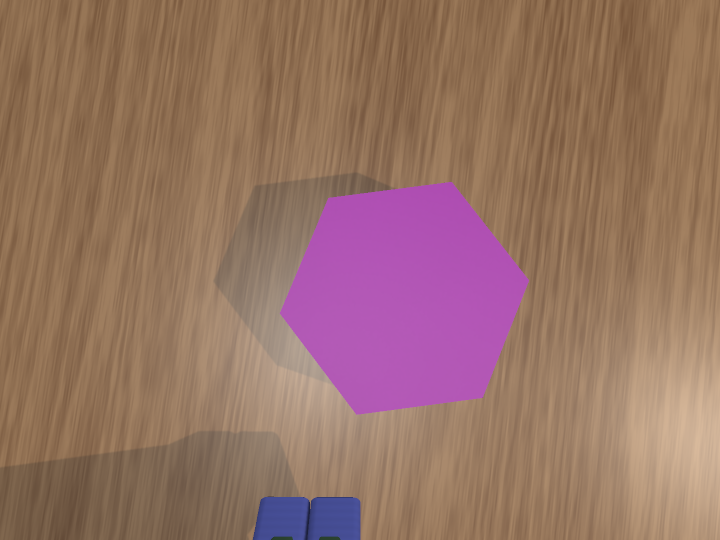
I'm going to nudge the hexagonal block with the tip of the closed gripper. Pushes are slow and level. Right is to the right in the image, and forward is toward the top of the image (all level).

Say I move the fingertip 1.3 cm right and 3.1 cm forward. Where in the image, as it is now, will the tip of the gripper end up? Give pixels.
[371, 384]

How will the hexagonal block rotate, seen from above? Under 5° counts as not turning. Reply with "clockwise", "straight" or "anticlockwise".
straight
